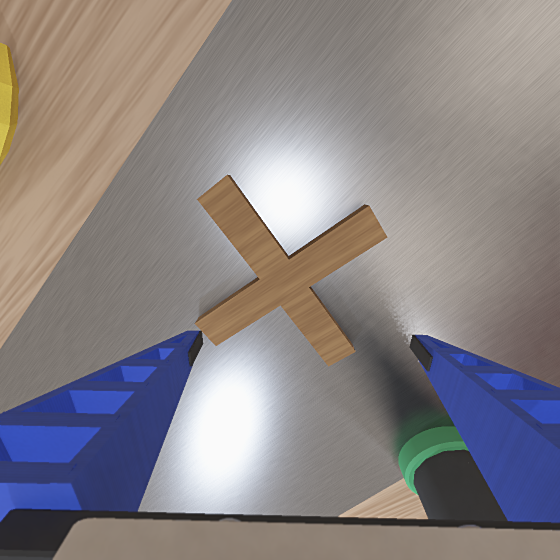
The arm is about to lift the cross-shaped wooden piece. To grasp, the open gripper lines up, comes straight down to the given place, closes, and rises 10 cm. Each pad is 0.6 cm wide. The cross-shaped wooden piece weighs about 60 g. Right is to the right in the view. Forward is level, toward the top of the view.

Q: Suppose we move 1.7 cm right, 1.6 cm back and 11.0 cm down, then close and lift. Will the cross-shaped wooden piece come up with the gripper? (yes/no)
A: no

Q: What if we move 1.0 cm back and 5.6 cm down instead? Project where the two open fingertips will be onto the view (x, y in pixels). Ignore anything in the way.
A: (230, 300) and (367, 302)

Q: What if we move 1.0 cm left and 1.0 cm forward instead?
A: (175, 315) and (389, 319)
